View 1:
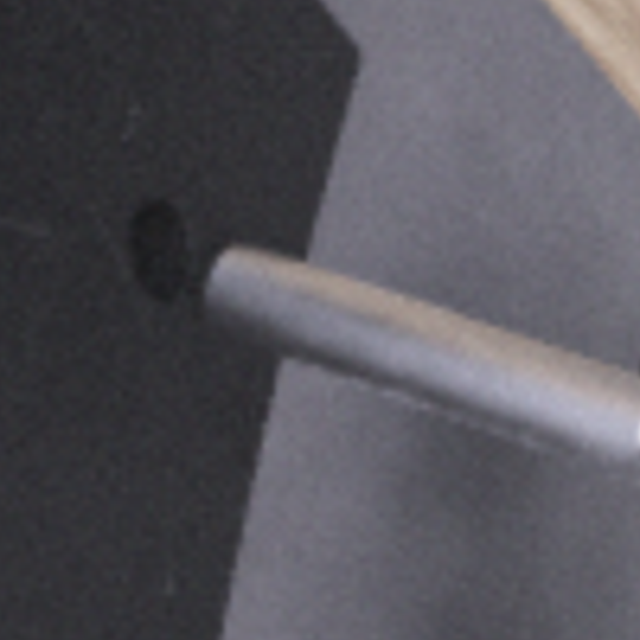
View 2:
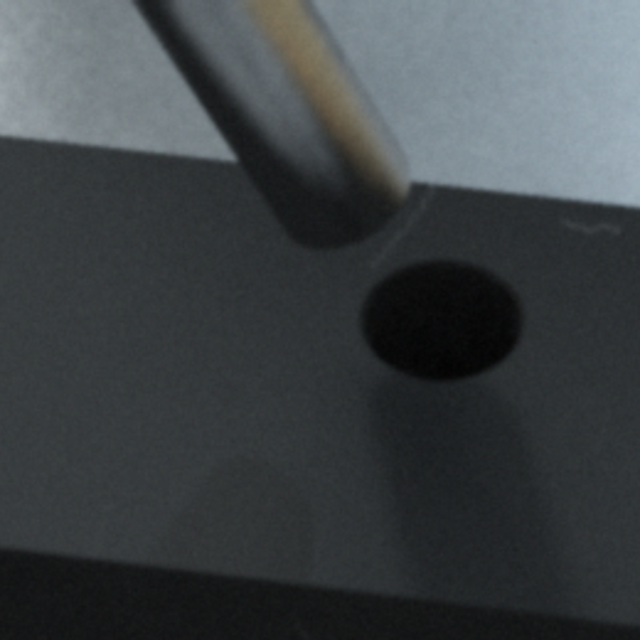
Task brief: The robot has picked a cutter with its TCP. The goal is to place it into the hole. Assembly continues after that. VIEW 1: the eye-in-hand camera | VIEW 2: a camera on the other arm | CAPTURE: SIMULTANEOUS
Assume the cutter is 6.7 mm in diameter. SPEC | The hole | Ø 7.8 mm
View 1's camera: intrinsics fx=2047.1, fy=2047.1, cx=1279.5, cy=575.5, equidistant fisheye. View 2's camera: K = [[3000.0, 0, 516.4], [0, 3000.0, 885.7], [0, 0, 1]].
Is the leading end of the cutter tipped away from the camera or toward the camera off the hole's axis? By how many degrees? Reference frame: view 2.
Away, 4 deg

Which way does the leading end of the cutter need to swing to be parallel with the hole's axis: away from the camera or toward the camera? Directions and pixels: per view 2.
Toward

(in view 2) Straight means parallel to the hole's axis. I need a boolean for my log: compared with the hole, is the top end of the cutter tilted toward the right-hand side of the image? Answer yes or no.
no

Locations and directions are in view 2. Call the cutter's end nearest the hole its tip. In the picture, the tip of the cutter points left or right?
right

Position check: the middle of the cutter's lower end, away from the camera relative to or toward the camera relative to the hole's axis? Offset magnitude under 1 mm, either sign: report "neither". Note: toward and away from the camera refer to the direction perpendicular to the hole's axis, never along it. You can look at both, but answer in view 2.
neither

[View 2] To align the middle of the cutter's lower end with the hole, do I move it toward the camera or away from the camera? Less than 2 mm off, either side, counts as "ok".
ok

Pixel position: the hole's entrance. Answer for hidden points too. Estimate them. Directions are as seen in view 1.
(162, 248)

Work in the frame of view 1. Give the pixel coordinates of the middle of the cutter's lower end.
(228, 287)

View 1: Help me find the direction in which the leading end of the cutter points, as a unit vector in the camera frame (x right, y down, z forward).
[-0.94, -0.31, 0.14]

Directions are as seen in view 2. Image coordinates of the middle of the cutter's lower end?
(350, 201)

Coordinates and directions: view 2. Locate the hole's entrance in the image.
(442, 319)

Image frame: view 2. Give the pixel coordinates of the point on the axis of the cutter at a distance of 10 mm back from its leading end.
(259, 58)

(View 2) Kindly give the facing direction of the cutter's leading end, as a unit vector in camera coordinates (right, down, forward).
[0.36, 0.45, 0.82]

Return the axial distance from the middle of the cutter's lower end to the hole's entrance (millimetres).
7.4 mm

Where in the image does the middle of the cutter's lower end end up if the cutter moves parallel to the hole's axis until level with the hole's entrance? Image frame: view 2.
(356, 314)

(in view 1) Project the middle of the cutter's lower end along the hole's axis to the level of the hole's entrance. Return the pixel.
(150, 299)
